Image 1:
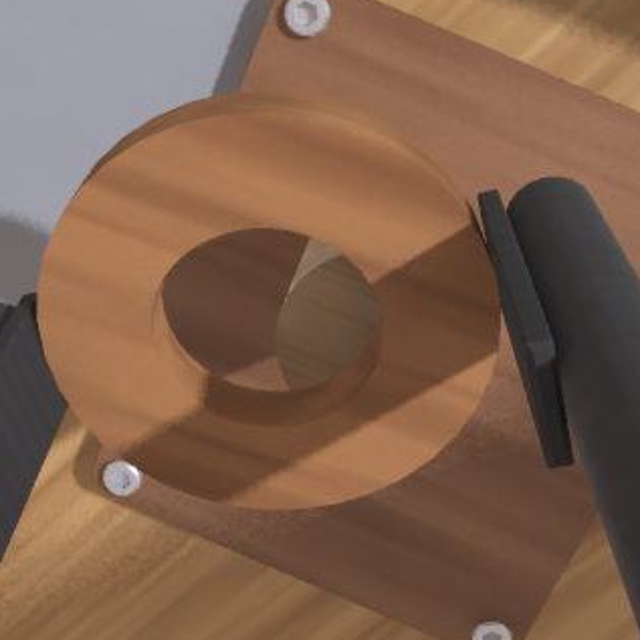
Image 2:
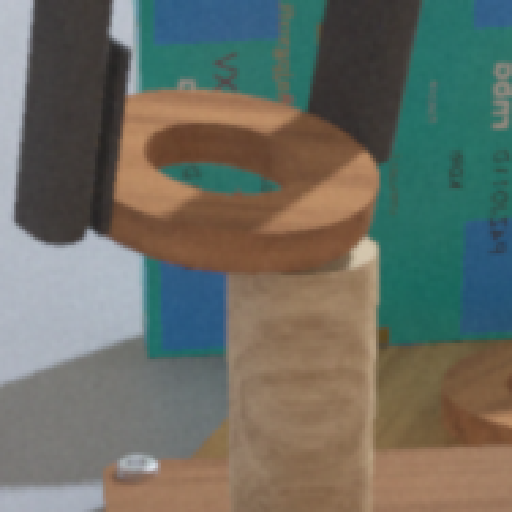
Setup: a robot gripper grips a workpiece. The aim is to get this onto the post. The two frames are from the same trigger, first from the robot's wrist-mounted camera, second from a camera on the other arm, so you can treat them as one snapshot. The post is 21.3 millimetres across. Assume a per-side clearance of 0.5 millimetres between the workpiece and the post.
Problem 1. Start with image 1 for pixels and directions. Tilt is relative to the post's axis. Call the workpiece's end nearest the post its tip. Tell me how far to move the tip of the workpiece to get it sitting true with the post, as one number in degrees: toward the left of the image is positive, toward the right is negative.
-6.5°
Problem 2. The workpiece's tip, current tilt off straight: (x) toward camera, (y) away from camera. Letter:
x
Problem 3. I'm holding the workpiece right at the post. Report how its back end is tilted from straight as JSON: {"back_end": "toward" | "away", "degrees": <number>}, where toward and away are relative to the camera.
{"back_end": "away", "degrees": 10.9}
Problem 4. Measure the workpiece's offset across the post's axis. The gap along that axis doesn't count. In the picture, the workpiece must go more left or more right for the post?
More right
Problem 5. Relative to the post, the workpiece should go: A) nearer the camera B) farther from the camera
B
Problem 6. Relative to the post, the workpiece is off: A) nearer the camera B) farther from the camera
A
